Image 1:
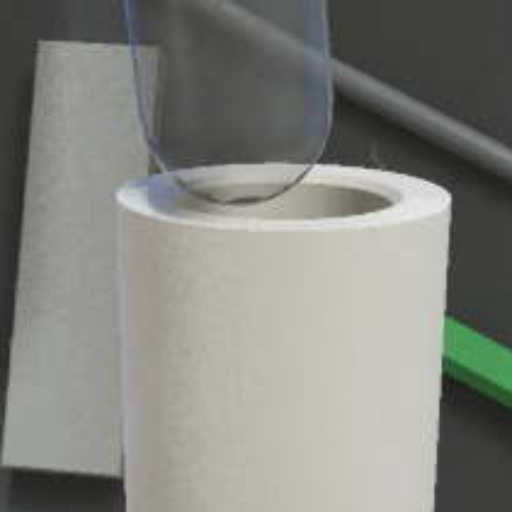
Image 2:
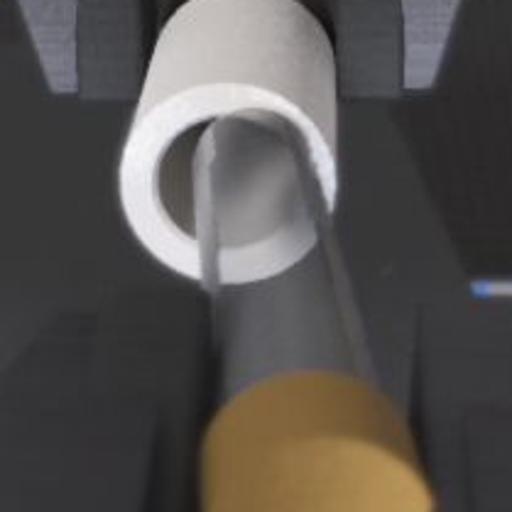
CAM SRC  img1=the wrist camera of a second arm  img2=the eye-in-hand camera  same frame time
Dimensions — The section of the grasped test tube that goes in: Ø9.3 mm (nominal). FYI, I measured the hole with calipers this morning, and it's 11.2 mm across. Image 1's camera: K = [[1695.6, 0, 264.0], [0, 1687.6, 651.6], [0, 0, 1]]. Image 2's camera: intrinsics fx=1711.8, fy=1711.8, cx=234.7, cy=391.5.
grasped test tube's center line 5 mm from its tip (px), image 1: x=235, y=97
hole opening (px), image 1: x=283, y=194
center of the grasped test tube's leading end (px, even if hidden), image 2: x=249, y=150
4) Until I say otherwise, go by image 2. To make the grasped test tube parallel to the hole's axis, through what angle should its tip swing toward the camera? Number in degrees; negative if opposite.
3.4
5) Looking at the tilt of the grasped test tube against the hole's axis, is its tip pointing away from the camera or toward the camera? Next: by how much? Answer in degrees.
away, 3.4 deg
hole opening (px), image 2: x=227, y=186
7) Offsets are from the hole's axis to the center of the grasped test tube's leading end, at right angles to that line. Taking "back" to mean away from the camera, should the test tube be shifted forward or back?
back
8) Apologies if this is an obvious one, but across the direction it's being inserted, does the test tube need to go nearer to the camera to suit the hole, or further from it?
further
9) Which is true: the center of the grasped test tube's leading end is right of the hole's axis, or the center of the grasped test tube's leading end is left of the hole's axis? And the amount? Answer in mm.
right, 1.4 mm
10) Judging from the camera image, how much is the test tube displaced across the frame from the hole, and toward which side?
1.4 mm toward the right
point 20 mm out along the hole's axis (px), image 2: x=211, y=299
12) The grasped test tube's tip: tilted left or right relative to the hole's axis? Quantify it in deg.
left, 5.5 deg
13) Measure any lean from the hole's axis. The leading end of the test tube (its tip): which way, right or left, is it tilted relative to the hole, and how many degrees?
Left, 5.5°
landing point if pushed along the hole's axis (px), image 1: x=246, y=206
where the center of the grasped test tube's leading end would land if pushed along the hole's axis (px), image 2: x=250, y=149
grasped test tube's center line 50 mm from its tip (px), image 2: x=306, y=463
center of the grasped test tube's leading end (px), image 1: x=246, y=201
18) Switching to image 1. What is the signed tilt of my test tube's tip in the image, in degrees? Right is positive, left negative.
6.0°
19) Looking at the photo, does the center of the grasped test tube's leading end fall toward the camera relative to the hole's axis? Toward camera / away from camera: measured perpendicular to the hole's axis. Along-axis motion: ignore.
yes
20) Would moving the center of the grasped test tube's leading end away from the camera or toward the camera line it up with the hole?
away
